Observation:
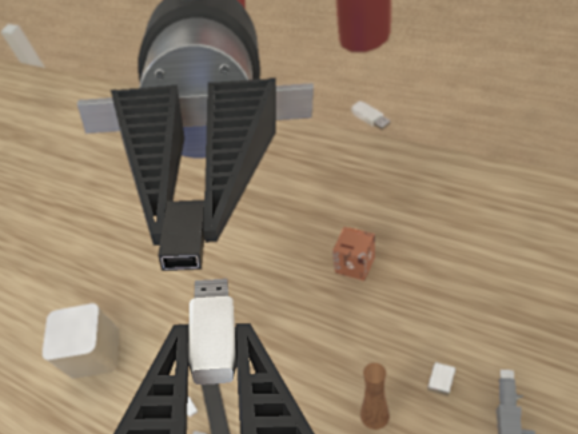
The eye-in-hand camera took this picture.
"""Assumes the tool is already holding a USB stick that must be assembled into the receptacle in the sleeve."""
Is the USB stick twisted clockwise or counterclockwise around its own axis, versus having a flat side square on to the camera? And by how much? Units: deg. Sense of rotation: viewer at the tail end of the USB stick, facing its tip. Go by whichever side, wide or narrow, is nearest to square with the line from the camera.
counterclockwise, 4°
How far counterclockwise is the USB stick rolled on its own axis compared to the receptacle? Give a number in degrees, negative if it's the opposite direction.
-1
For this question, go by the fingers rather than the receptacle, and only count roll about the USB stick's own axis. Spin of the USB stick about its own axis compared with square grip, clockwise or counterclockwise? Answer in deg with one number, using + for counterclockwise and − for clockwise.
+4
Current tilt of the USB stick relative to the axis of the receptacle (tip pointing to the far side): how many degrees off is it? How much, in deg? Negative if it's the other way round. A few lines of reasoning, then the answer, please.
Tip at (211, 284)
30 mm back along its center line: (212, 342)
If it were straight, that would be at (207, 347)
The difference has a component of 5.3 px to the near side
At about 2.01 px/mm, that's 5.3 / 2.01 = 2.6 mm
Its tail end leans asin(2.6 / 30) = 5° that way, so its tip points to the far side
=> +5
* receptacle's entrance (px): (180, 262)
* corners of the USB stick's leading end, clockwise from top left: (194, 280), (227, 278), (228, 287), (195, 289)
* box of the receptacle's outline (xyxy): [162, 256, 197, 268]
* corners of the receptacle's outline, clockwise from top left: (162, 257), (196, 256), (197, 267), (164, 268)
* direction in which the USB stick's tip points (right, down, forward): [-0.04, -0.67, 0.74]
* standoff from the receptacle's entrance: 10.1 mm
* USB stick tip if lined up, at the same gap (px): (177, 280)
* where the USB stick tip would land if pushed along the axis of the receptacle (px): (212, 265)
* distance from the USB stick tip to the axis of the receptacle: 12.3 mm
